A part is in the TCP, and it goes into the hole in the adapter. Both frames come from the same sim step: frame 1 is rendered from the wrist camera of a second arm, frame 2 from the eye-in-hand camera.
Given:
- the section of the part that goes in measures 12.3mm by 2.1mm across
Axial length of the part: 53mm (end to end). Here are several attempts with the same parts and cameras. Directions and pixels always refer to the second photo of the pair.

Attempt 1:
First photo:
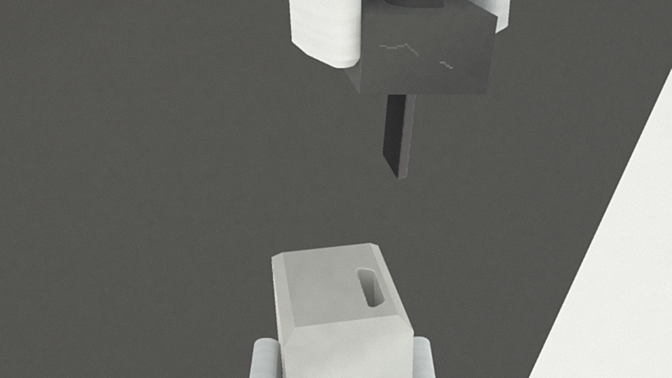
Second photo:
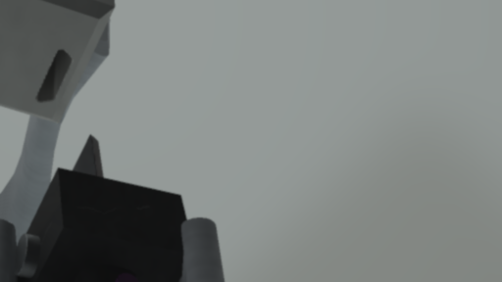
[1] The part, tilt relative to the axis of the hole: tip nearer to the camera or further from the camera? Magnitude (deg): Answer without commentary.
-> 1.7° nearer

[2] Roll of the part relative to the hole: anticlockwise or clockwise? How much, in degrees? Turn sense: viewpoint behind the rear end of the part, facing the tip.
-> 0.6° anticlockwise

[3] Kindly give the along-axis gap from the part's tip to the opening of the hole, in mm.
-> 25

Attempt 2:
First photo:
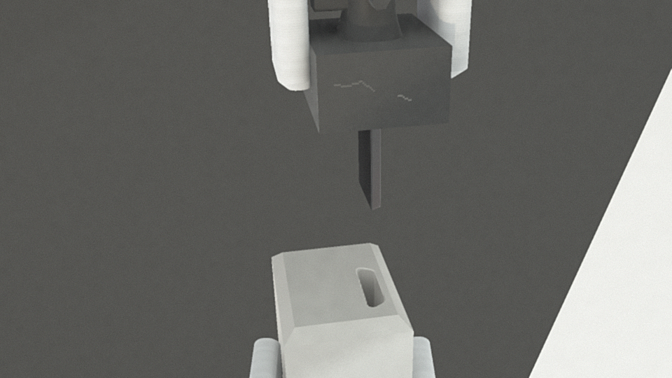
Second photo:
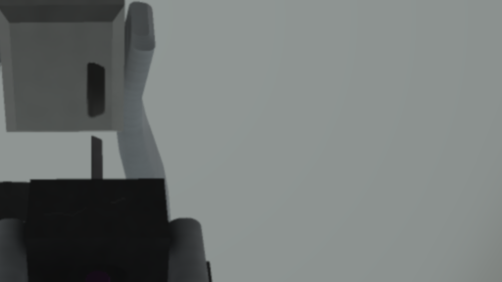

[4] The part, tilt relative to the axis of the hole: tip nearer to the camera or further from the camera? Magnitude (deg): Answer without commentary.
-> 0.0°

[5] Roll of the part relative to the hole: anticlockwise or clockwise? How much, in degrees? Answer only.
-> 0.0°

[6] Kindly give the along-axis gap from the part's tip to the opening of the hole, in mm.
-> 21

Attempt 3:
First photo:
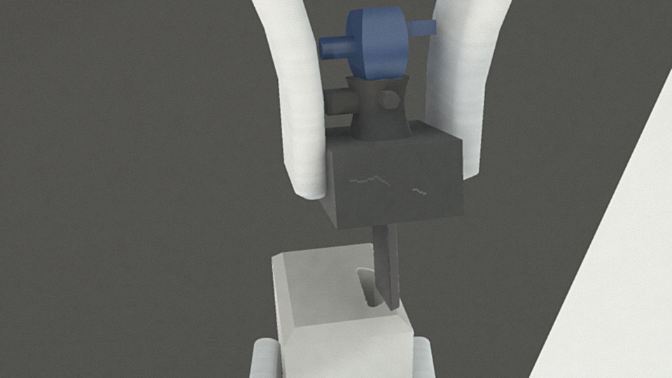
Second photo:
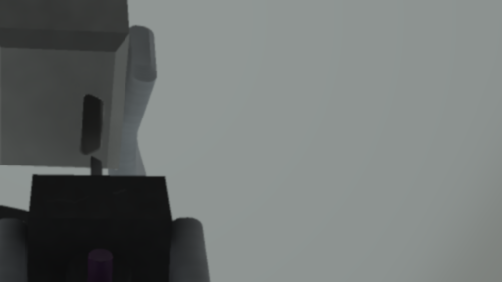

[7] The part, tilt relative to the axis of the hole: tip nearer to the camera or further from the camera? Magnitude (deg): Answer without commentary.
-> 12.5° further

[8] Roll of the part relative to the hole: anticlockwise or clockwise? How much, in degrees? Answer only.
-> 1.6° anticlockwise

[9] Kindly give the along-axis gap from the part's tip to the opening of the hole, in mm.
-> 4

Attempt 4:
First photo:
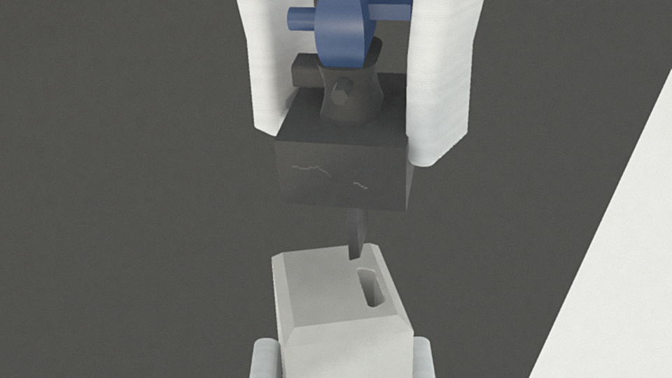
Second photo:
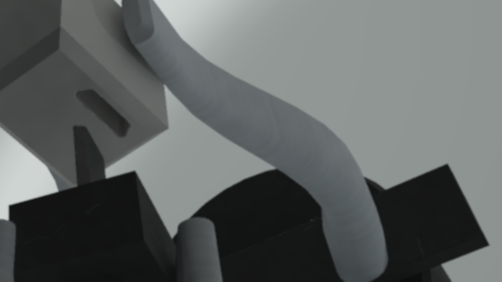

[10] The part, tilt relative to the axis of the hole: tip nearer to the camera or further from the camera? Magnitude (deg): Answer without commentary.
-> 9.7° nearer

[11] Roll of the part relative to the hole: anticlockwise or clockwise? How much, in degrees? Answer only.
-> 20.7° clockwise

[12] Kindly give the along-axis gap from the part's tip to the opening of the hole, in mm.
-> 10
